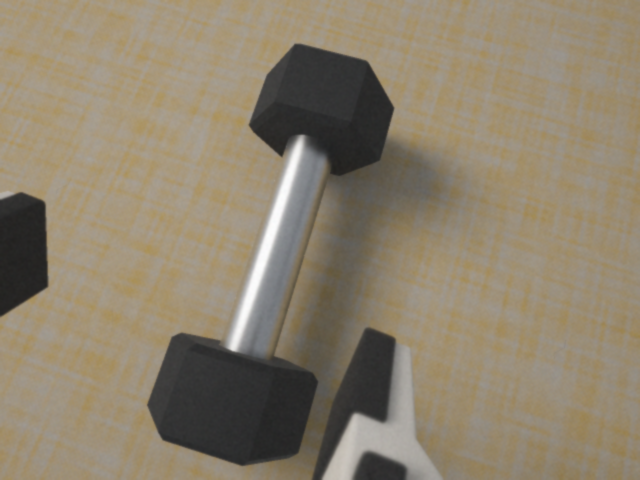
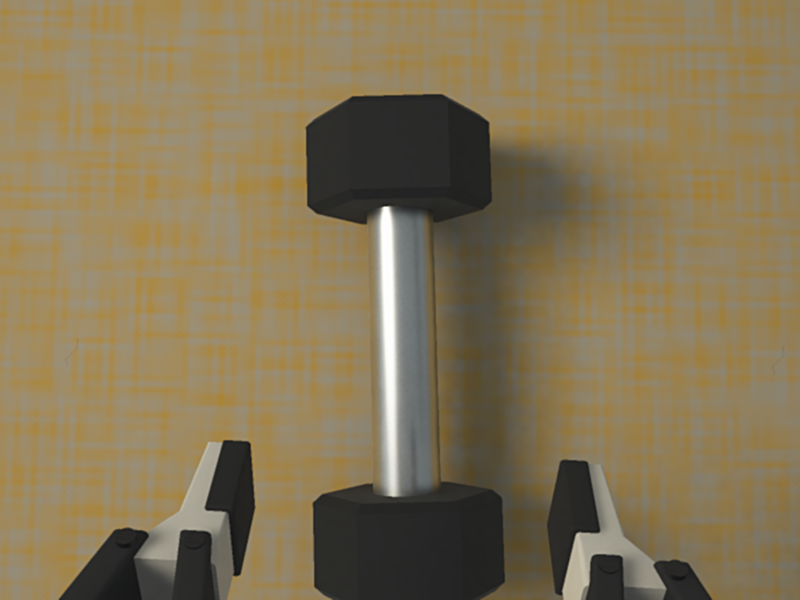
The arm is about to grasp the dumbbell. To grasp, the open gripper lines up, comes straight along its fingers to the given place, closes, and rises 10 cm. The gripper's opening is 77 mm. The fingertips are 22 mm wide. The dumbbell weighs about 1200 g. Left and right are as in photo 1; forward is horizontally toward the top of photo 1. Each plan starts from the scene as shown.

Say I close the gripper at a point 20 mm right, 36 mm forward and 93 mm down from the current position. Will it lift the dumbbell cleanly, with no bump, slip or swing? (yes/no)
yes

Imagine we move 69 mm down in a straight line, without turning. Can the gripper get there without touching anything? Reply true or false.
true
